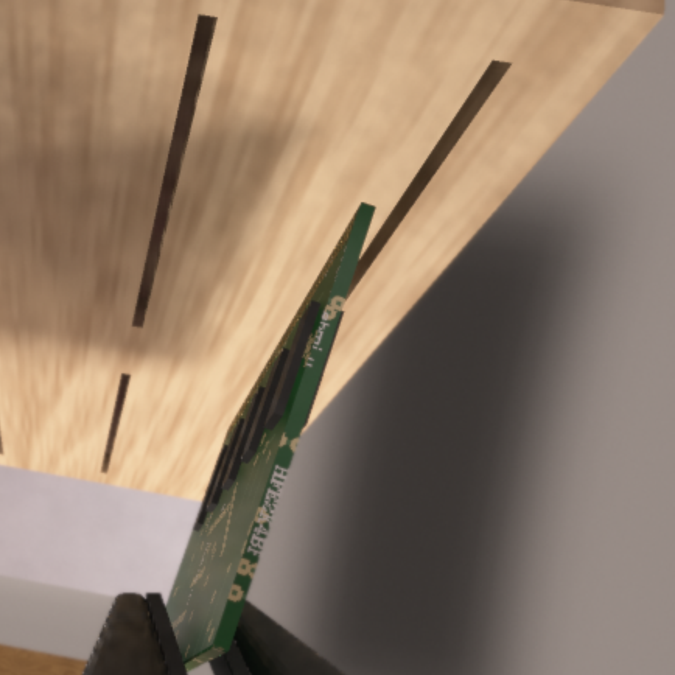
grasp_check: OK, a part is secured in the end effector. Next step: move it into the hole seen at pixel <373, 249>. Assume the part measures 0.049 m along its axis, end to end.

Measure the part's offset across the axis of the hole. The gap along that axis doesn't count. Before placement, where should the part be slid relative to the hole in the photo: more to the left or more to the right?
It should be slid more to the right.
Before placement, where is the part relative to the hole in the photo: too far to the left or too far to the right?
It's too far to the left.
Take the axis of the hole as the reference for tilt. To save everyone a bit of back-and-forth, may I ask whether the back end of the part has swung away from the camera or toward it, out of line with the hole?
Toward
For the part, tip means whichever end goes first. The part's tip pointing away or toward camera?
away
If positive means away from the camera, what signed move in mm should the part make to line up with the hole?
-10.2 mm
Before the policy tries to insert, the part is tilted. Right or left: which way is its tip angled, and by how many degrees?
Right, 10.1 degrees
